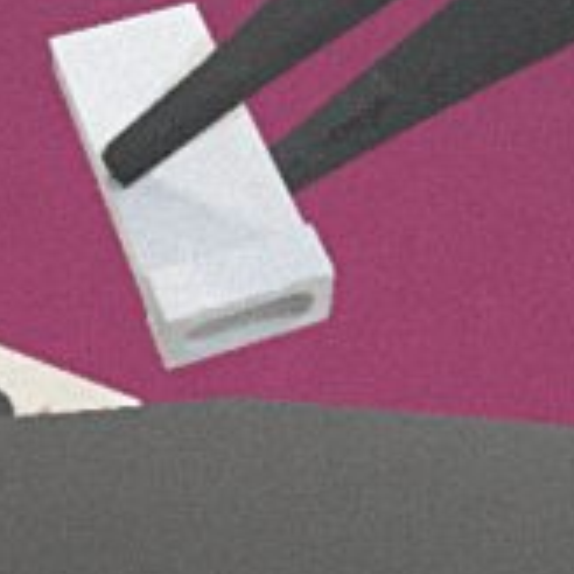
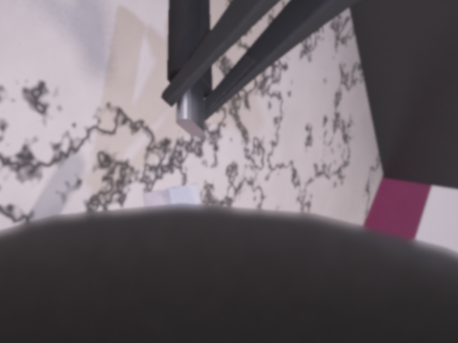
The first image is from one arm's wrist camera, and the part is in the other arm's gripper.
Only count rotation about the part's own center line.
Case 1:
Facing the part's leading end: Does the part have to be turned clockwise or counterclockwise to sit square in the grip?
Counterclockwise
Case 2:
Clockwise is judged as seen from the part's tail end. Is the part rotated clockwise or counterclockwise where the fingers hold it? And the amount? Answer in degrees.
27° counterclockwise
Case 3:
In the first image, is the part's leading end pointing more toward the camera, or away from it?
Toward
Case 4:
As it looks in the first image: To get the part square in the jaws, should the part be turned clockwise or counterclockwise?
Counterclockwise
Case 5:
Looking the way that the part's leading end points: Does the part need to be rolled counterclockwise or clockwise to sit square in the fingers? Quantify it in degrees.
27° clockwise
